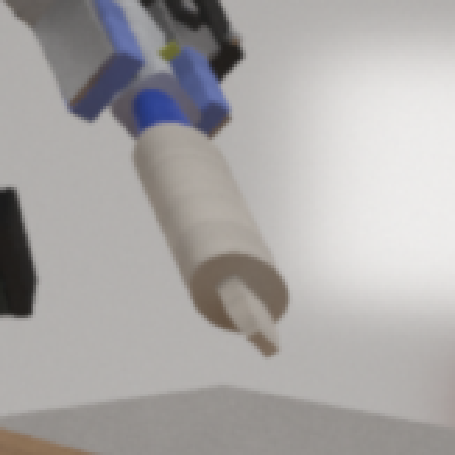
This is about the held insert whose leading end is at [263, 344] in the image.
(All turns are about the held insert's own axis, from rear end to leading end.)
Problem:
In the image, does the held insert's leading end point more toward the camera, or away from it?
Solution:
toward
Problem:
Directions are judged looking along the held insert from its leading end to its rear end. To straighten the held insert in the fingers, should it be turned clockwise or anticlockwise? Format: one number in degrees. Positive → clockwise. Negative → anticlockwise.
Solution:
-17.6
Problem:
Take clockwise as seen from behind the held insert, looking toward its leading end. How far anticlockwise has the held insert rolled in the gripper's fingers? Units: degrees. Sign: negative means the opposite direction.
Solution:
17.6
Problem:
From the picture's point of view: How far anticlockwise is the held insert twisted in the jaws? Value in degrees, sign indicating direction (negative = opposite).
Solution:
-17.6
